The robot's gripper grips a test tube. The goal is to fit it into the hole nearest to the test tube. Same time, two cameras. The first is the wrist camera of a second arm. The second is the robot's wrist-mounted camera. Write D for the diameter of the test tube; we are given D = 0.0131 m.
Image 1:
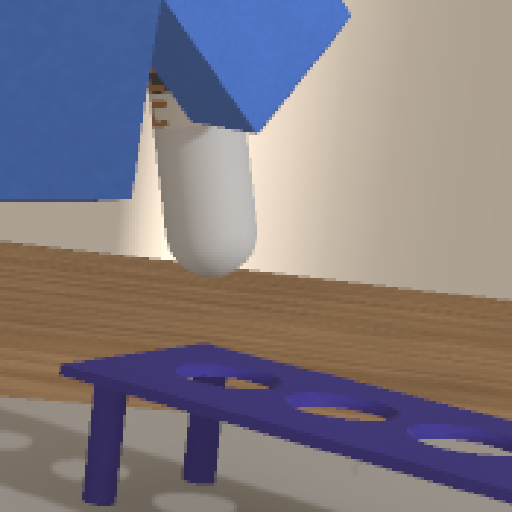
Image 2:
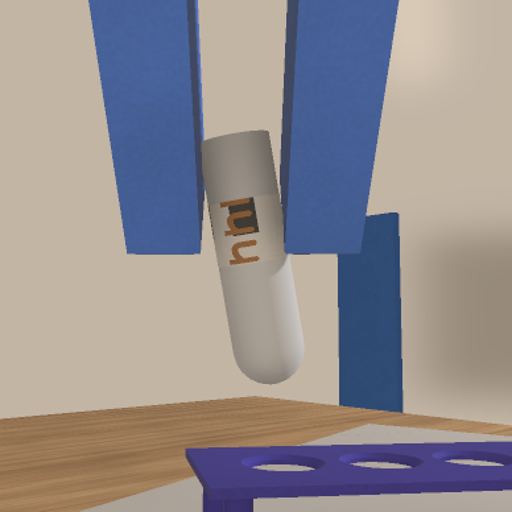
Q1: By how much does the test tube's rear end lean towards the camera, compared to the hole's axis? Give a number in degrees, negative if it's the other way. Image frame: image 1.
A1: -1
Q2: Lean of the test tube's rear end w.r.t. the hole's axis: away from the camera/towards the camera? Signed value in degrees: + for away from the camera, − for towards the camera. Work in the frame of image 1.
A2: 1
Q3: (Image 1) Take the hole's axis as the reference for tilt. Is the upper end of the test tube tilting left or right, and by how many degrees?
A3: Left, 12 degrees
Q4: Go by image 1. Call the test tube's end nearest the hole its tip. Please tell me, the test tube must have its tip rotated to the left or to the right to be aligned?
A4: To the left.
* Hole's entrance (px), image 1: (228, 376)
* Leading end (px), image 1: (215, 275)
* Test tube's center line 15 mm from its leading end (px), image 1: (204, 174)
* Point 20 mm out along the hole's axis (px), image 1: (244, 243)
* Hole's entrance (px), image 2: (283, 462)
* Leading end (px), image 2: (274, 382)
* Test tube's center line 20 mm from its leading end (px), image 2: (256, 275)
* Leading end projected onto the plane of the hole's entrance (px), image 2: (274, 465)
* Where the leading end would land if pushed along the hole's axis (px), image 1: (204, 374)
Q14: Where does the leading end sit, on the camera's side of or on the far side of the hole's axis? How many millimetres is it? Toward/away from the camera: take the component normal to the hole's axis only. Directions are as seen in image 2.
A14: 3.2 mm to the camera's side
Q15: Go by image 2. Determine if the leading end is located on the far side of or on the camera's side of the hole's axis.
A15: Camera's side
